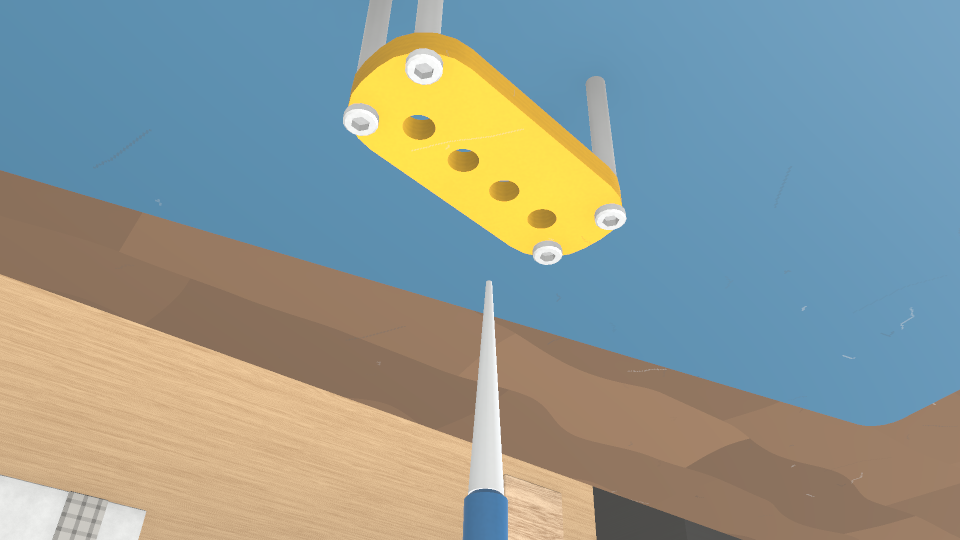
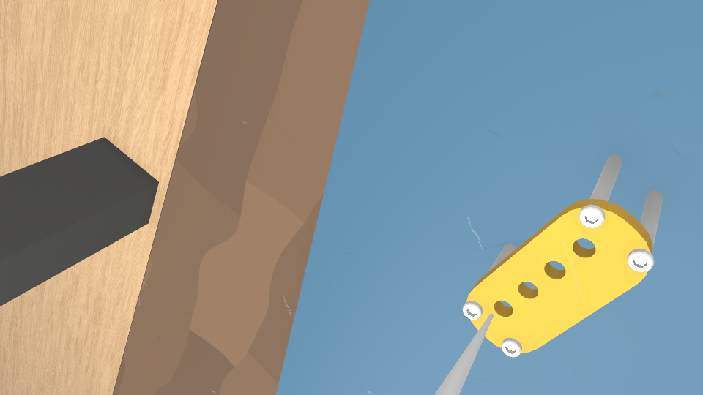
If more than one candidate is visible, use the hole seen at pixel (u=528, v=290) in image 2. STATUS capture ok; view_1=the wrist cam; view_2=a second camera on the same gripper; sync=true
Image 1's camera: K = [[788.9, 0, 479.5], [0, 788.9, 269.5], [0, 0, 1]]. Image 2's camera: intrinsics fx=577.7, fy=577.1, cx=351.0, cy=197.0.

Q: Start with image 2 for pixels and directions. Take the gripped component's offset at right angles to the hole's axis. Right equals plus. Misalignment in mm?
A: -6.1 mm
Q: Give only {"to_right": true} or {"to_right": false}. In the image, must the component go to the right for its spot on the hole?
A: {"to_right": true}
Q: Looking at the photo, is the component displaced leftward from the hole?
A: Yes
